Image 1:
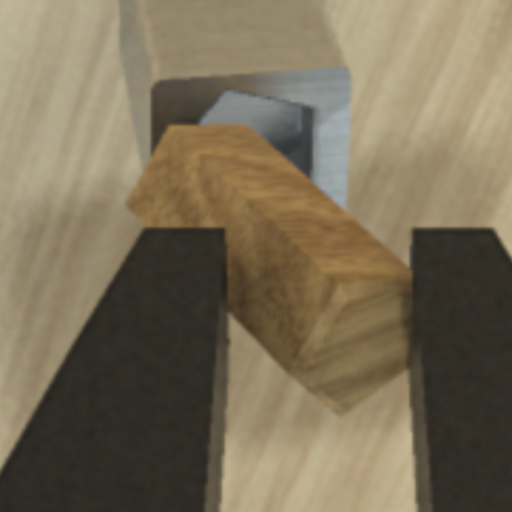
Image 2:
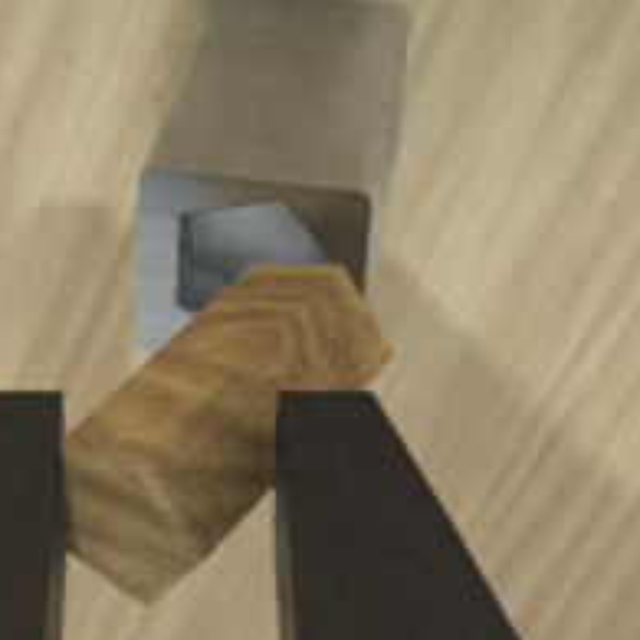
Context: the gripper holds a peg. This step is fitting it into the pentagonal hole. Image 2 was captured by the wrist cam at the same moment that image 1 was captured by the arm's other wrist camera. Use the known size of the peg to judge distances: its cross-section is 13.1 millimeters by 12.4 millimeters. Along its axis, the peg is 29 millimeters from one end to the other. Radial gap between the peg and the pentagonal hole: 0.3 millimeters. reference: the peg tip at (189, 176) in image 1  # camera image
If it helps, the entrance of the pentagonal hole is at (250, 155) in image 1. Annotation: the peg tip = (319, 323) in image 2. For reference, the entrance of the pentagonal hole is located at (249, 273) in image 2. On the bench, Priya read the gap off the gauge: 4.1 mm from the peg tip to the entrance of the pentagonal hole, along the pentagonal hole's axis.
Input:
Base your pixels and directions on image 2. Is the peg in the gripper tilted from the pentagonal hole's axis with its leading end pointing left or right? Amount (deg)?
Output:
Right, 21.5°

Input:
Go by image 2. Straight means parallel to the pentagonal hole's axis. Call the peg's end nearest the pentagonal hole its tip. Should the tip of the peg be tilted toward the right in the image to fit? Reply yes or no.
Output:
no

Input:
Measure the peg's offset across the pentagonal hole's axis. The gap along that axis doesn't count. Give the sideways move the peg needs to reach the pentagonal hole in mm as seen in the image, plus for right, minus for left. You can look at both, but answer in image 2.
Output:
-6 mm

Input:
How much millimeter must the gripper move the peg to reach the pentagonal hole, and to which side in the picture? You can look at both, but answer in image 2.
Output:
6 mm to the left

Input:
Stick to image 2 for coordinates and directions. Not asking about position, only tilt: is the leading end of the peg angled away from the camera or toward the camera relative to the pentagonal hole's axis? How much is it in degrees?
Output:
Toward, 4.6°

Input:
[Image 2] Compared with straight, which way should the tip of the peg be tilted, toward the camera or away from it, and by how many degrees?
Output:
Away from the camera, 4.6°

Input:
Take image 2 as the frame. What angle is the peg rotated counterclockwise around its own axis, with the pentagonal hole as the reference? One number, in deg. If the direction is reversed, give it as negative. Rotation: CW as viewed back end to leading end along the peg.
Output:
1.7
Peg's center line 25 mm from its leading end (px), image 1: (342, 324)
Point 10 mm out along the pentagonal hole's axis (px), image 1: (268, 217)
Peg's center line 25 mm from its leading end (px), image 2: (142, 500)
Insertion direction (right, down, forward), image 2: [0.18, -0.51, 0.84]
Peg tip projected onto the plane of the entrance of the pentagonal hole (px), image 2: (326, 293)
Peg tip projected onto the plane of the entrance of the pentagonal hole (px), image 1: (184, 151)
